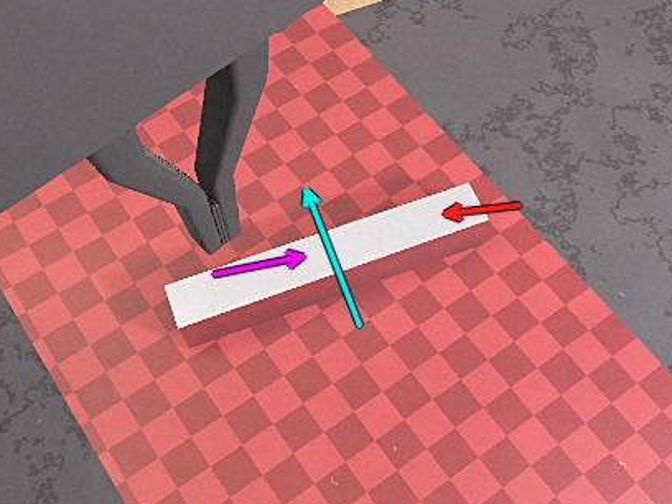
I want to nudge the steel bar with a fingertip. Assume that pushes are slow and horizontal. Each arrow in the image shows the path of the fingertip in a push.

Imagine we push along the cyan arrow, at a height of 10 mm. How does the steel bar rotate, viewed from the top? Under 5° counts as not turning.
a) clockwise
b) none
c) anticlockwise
c
